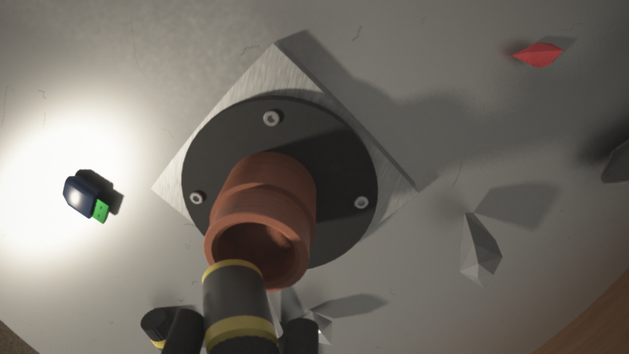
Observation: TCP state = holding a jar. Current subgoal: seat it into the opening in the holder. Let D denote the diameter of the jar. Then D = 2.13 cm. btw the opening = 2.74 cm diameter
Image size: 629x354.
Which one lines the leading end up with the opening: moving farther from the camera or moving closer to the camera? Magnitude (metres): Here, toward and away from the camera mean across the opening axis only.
0.0099 m closer
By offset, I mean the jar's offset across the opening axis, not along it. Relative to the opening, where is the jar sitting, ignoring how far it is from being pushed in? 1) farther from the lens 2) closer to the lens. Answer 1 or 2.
1
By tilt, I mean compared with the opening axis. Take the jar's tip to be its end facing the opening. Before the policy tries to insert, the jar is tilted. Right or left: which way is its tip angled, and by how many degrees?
Left, 17 degrees
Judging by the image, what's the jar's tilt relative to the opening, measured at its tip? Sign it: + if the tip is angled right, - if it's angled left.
-17°
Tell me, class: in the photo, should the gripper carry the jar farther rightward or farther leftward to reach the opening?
It should carry it farther rightward.
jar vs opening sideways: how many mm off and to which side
5.9 mm, left
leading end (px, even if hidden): (231, 277)
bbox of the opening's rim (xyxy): [215, 225, 294, 284]
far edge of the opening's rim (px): (247, 283)
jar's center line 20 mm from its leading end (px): (238, 322)
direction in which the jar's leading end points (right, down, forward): [-0.28, -0.49, 0.83]
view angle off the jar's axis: 46 degrees
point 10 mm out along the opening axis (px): (249, 278)
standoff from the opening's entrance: 0.0027 m
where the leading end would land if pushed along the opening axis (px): (233, 271)
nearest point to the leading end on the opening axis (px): (253, 263)
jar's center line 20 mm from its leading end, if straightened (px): (218, 322)
